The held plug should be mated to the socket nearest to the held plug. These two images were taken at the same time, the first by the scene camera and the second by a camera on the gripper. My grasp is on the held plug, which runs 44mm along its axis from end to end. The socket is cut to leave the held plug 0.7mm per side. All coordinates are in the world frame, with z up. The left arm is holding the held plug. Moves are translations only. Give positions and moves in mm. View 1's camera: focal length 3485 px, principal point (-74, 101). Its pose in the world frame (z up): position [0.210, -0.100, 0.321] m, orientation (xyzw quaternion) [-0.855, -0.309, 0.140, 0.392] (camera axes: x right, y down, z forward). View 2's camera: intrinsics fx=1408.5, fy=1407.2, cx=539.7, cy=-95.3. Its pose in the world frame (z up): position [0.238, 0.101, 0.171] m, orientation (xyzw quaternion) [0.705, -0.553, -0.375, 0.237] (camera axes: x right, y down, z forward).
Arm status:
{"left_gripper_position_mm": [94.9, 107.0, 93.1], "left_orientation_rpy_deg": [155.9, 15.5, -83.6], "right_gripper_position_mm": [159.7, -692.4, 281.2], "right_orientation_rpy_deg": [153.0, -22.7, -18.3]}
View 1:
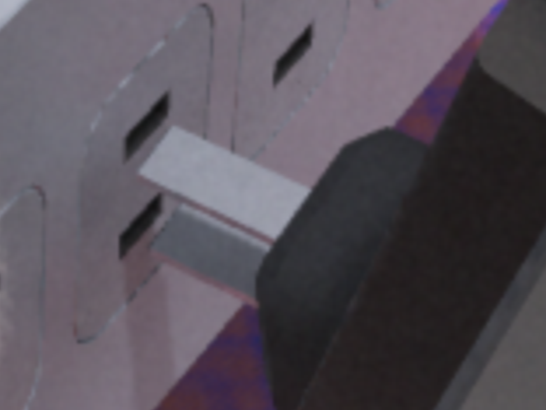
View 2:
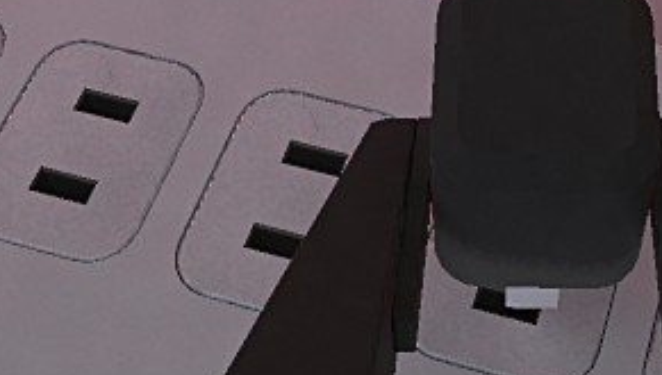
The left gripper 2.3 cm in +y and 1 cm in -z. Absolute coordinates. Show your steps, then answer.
Now at [94.9, 107.0, 93.1]
Move by [0.0, 23.0, -10.0]
x: 94.9 + 0.0 = 94.9
y: 107.0 + 23.0 = 130.0
z: 93.1 - 10.0 = 83.1
Final answer: [94.9, 130.0, 83.1]

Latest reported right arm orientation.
[153.0, -22.7, -18.3]

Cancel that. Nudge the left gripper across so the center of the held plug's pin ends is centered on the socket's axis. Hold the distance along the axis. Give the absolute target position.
[94.7, 108.4, 92.7]
